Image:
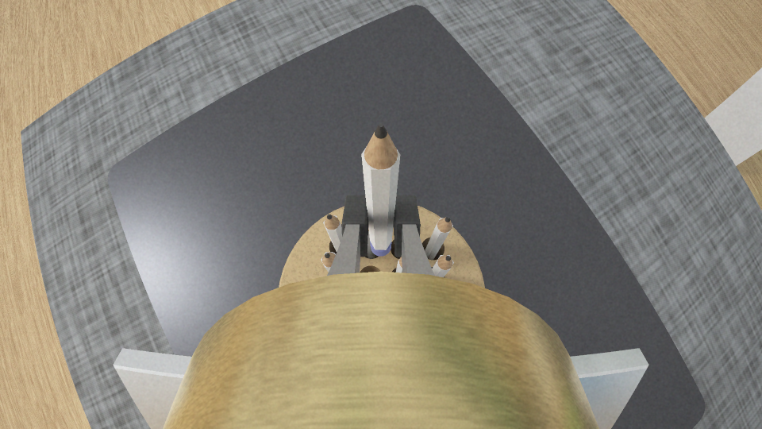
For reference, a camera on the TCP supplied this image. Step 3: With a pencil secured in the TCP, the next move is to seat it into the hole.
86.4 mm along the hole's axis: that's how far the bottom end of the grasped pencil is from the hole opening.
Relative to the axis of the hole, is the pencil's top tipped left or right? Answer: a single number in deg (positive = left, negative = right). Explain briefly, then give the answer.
Leading end at (380, 246)
50 mm back along its center line: (380, 213)
If it were straight, that would be at (380, 213)
The difference has a component of 0.0 px right
At about 2.87 px/mm, that's 0.0 / 2.87 = 0.0 mm
Its top leans asin(0.0 / 50) = 0° that way
Answer: 0
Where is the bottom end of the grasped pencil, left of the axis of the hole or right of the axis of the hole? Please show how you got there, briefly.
Leading end at (380, 246), hole at (370, 277)
Gap along the axis ≈ 86.4 mm
Pushed straight in, it lands at (380, 276)
Its miss has a component of 10.3 px right
Scale that way ≈ 1.53 px/mm
Offset = 10.3 / 1.53 = 6.7 mm
Answer: right
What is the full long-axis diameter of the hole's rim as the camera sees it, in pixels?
24 px
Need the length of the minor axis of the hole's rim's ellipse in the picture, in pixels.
24 px
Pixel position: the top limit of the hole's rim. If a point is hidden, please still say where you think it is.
(370, 265)
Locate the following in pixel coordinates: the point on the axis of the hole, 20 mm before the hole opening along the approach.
(369, 272)
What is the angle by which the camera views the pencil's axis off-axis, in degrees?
13°
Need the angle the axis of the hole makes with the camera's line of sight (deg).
9°
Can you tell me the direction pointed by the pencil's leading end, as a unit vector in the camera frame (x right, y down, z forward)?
[0.00, 0.30, 0.95]
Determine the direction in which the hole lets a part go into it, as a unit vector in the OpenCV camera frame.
[0.00, 0.30, 0.95]
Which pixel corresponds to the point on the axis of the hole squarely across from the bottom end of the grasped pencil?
(366, 247)
